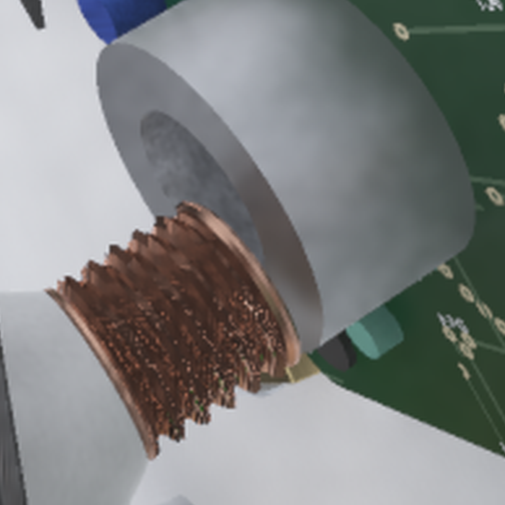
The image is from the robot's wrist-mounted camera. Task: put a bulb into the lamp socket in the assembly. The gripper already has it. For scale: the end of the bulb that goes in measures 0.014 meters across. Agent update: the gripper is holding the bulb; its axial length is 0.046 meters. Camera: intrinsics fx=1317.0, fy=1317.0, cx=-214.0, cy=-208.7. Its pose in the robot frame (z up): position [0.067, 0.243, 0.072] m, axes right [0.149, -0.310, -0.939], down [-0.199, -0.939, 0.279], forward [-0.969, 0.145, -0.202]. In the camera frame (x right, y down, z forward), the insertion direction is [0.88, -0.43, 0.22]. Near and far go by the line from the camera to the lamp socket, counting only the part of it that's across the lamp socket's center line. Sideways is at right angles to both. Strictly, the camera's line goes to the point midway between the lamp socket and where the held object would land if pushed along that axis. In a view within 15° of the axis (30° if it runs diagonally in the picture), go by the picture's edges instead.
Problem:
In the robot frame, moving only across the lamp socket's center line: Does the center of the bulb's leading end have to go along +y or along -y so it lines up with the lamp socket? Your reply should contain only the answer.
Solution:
+y
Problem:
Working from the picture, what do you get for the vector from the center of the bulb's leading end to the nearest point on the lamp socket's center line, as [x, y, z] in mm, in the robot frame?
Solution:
[-8.1, 4.4, 0.7]
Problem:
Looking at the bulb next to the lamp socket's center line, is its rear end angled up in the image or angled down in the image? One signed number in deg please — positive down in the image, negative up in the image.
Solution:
0.0
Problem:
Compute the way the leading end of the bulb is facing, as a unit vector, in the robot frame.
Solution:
[0.06, 0.18, -0.98]
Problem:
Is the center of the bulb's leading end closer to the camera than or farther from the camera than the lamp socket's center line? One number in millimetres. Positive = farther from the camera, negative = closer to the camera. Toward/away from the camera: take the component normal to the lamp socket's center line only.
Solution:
-6.2
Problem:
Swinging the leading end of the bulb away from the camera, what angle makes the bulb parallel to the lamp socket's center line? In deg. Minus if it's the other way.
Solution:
+3.4
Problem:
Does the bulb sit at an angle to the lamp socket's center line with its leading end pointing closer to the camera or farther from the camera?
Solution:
closer
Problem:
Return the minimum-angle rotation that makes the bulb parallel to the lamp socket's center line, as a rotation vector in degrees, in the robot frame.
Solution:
[-1, 3, 1]
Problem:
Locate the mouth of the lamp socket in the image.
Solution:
(199, 193)
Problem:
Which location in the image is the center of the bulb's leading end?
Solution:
(242, 278)
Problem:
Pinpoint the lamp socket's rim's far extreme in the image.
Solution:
(175, 211)
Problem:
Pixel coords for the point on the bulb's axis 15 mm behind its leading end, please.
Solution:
(78, 383)
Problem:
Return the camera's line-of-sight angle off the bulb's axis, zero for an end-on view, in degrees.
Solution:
74.3°
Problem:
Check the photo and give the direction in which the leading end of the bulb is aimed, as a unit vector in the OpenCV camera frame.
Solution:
[0.87, -0.46, 0.17]
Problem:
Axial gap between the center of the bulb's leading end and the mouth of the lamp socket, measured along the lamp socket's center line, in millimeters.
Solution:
3.3 mm
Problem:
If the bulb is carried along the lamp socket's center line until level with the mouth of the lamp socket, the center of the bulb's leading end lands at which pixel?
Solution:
(275, 257)
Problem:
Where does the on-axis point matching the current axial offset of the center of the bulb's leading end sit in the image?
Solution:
(167, 213)
